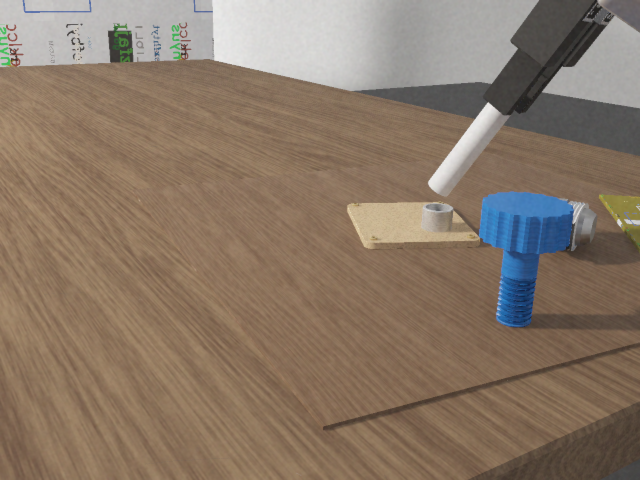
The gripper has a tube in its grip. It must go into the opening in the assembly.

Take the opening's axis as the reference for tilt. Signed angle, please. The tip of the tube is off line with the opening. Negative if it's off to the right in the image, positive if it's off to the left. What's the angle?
30°
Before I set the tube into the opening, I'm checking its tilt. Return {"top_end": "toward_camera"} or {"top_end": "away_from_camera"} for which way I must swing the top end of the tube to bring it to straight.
{"top_end": "away_from_camera"}
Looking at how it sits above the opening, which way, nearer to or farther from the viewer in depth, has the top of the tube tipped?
Toward the viewer
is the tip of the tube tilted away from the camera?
yes
